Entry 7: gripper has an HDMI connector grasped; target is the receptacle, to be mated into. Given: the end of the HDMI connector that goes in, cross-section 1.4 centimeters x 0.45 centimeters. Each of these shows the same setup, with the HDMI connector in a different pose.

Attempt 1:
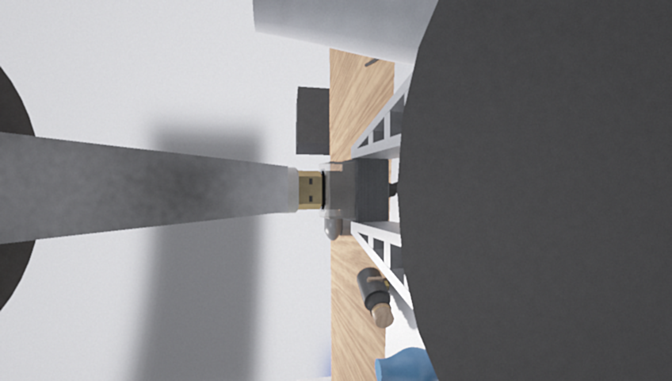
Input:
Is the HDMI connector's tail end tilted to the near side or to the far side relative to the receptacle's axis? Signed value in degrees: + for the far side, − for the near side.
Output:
0

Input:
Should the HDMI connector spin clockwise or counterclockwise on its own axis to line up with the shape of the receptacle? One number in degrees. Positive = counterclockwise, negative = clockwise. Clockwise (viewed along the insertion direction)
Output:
0

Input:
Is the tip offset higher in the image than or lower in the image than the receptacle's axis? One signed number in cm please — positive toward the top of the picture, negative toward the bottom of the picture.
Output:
0.00

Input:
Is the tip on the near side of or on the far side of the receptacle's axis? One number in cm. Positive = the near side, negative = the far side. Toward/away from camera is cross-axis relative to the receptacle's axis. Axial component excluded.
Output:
0.00
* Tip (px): x=320, y=190
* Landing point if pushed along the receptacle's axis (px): x=323, y=190

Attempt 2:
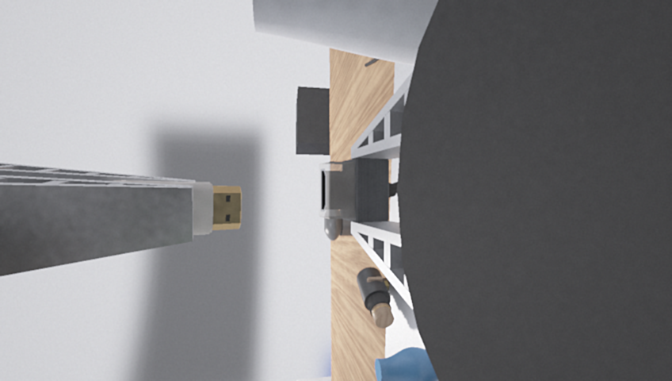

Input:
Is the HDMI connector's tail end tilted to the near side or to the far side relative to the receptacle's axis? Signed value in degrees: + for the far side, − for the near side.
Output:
-11

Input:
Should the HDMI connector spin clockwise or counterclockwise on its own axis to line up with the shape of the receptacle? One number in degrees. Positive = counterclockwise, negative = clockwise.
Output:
+2

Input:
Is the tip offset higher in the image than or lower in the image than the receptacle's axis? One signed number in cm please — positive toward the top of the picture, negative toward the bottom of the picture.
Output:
-0.57
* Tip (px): x=239, y=207
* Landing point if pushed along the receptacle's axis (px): x=323, y=205

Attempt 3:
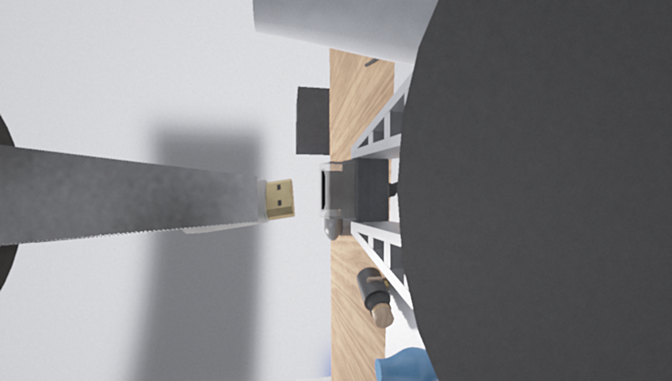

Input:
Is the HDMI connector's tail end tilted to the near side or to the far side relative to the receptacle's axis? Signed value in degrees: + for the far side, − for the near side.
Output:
+23

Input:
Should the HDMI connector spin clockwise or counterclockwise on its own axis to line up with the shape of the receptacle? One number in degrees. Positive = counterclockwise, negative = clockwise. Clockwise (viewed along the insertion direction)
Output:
-30

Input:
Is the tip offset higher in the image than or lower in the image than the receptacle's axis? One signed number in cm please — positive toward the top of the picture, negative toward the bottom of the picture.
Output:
-0.20

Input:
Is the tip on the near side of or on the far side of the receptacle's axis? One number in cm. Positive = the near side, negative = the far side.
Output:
+0.05
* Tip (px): x=292, y=195
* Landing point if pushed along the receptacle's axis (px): x=324, y=195

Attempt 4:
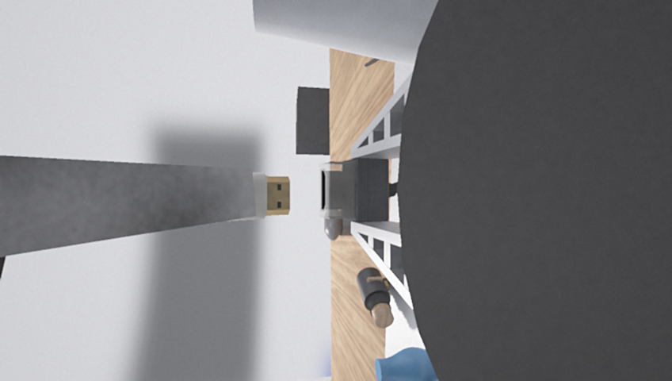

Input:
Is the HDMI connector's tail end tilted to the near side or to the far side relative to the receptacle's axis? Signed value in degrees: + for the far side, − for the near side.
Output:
-6

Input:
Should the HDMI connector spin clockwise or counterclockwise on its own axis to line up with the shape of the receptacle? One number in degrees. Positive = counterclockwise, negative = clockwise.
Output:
+1

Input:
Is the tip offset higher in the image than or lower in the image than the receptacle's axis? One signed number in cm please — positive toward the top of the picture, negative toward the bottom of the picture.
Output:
-0.19

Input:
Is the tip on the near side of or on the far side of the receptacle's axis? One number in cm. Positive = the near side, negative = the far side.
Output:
-0.42
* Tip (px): x=288, y=195
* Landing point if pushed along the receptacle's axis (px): x=319, y=195

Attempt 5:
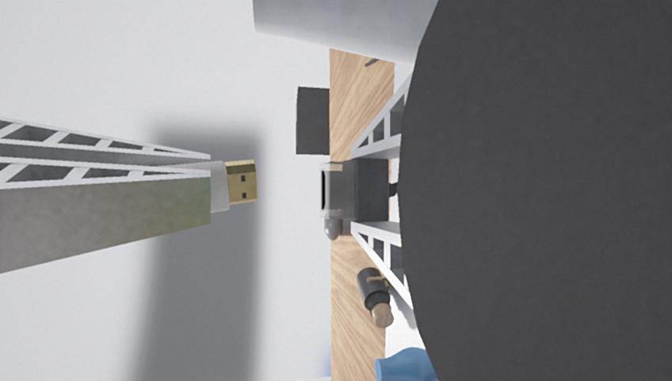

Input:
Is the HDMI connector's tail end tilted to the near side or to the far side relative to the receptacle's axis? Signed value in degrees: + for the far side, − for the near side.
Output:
-1

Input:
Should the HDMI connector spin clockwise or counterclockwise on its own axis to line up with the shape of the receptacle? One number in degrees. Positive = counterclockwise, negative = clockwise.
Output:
+30

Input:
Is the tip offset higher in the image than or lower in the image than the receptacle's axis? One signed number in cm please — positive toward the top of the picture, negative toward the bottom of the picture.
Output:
+0.27

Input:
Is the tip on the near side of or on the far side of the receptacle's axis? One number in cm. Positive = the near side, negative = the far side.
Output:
+0.43
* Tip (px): x=256, y=182
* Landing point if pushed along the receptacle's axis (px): x=327, y=182

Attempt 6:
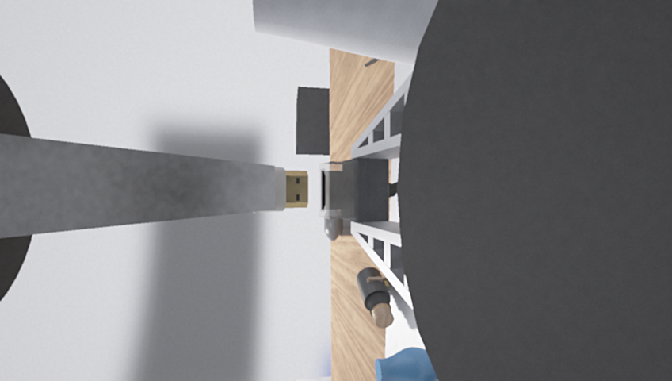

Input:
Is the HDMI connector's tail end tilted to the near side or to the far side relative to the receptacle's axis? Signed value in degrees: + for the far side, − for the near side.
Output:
-1

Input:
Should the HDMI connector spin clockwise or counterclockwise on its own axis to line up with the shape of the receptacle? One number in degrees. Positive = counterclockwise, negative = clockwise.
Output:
0

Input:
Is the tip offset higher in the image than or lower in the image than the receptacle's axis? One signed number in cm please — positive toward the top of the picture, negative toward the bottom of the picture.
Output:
+0.03

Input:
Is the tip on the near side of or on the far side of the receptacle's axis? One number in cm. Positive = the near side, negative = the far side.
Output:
-0.56
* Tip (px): x=307, y=189
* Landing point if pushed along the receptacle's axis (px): x=318, y=189

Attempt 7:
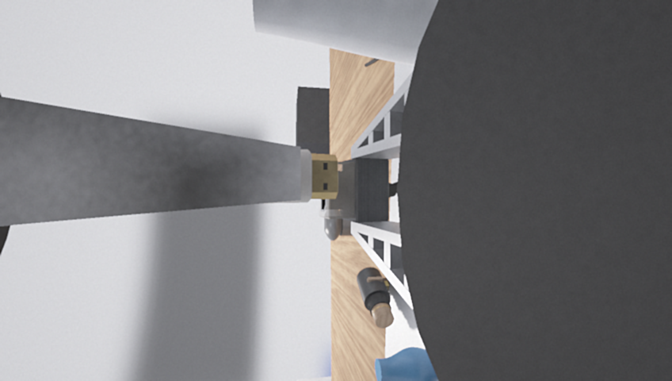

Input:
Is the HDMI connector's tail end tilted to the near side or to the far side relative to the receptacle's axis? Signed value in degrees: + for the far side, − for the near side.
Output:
0

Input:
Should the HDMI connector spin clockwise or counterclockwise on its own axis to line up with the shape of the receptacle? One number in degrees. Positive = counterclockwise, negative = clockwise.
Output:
0

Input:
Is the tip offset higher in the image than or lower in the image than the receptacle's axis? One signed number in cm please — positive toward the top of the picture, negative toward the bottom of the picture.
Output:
+0.45

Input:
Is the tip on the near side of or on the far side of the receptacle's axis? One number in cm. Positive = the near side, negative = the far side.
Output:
+1.55
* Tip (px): x=335, y=176
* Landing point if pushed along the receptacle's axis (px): x=340, y=176
